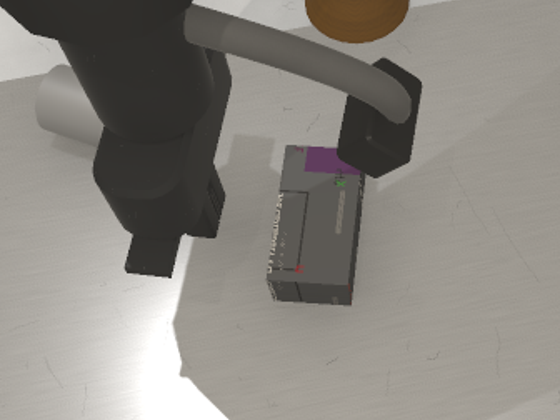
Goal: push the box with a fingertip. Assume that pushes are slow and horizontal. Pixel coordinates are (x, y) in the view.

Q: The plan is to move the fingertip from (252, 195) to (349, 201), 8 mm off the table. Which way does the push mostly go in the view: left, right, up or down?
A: right

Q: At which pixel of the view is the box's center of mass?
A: (318, 224)

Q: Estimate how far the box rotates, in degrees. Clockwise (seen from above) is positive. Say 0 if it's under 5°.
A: 41
